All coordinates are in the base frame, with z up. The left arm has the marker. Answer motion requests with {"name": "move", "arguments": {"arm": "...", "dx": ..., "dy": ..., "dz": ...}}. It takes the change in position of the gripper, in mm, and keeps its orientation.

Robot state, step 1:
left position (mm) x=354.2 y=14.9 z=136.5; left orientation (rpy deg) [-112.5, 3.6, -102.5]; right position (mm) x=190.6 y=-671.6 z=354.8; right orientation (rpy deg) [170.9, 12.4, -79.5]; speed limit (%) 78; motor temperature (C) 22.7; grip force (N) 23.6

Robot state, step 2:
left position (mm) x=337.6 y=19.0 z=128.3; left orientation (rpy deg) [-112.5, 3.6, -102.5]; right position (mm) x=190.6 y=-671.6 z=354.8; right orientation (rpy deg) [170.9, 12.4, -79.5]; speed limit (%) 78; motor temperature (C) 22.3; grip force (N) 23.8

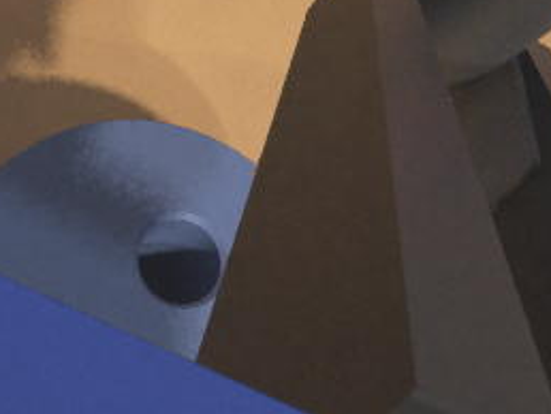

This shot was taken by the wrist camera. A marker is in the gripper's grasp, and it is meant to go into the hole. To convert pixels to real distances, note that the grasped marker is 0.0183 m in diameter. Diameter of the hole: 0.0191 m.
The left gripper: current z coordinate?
128.3 mm

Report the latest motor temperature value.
22.3 C

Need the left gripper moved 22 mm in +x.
{"name": "move", "arguments": {"arm": "left", "dx": 22.0, "dy": 0.0, "dz": 0.0}}

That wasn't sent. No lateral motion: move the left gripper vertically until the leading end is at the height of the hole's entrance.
{"name": "move", "arguments": {"arm": "left", "dx": 0.0, "dy": 0.0, "dz": -41.1}}
